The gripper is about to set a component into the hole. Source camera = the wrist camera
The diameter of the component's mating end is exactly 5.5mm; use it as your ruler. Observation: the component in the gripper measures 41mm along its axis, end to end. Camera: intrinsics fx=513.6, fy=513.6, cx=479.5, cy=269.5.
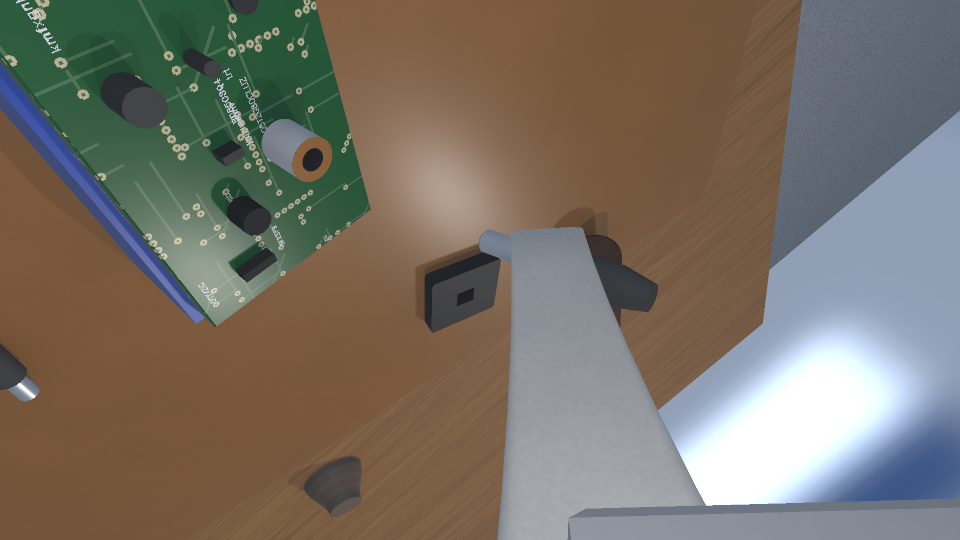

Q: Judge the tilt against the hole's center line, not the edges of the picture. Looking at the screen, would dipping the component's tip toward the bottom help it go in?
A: No

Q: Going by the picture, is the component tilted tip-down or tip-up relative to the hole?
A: tip-down

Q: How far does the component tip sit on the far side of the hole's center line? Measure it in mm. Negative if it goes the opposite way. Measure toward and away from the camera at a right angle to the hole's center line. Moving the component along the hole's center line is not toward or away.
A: 16

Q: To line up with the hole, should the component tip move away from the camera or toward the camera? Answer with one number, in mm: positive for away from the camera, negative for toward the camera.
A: -16

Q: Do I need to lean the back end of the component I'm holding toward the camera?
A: No.
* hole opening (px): (312, 159)
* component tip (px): (483, 239)
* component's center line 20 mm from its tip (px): (557, 265)
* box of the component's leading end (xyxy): [478, 231, 488, 247]
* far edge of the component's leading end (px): (487, 242)
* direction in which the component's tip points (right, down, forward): [-0.78, -0.30, 0.55]

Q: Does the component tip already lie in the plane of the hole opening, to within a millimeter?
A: no
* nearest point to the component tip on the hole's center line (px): (443, 240)
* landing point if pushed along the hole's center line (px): (362, 167)
